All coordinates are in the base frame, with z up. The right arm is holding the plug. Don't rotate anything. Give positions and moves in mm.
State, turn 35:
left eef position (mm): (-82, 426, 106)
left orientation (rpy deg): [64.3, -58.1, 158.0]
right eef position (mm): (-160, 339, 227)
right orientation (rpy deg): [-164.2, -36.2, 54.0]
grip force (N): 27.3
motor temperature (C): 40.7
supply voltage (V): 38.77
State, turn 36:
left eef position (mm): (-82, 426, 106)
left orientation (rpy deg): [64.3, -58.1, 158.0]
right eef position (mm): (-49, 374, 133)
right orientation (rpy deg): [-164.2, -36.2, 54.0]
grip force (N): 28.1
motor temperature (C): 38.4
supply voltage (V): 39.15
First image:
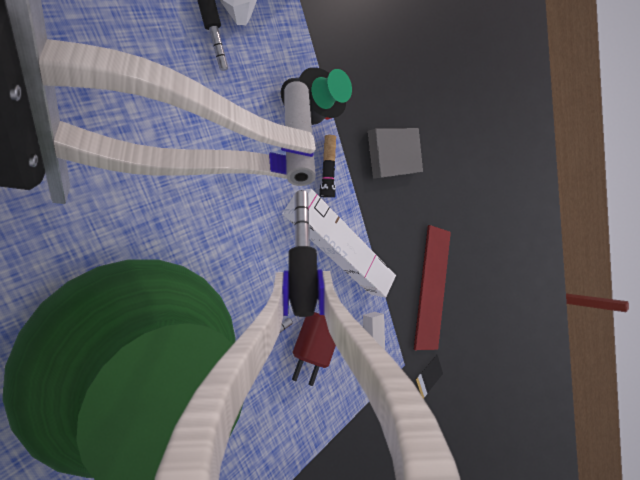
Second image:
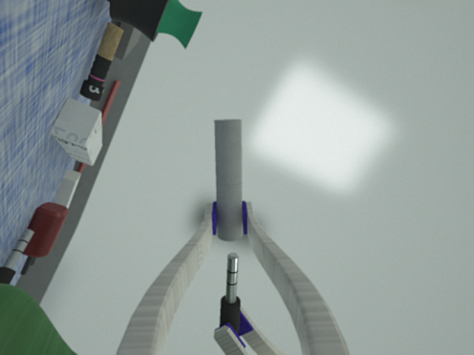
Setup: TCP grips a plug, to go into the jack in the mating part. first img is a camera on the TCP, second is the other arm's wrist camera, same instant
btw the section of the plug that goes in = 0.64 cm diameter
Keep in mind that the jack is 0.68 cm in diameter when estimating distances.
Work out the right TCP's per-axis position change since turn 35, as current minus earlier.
(111, 35, -94)
